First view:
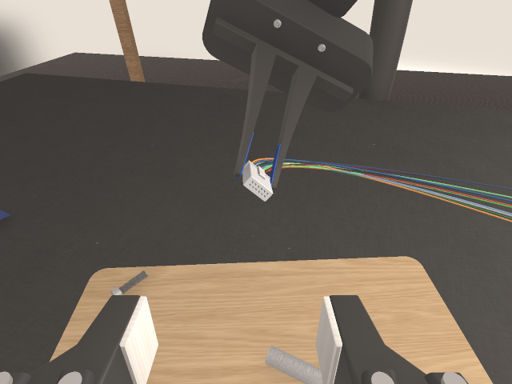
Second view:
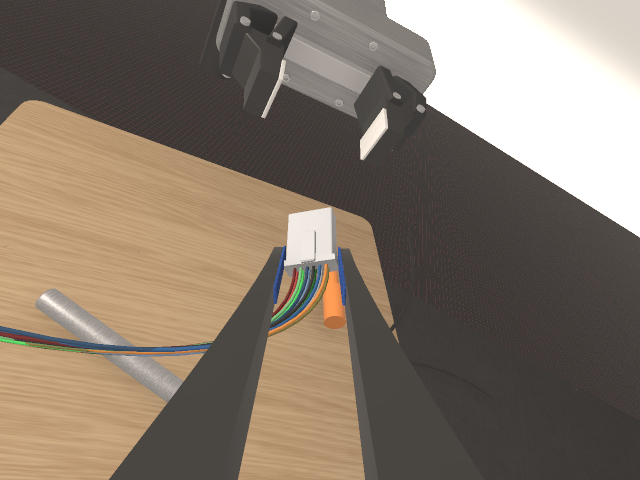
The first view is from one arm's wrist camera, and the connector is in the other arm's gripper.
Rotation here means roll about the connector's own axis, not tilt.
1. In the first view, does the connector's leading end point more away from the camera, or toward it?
toward
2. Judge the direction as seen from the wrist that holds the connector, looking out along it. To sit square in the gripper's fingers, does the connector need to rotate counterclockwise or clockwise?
clockwise
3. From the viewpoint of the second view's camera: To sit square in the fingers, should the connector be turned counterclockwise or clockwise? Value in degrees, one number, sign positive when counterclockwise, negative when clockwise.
-17
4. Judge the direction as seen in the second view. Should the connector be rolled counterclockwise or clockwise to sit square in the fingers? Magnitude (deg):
clockwise, 17°
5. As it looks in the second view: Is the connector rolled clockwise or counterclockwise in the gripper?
counterclockwise
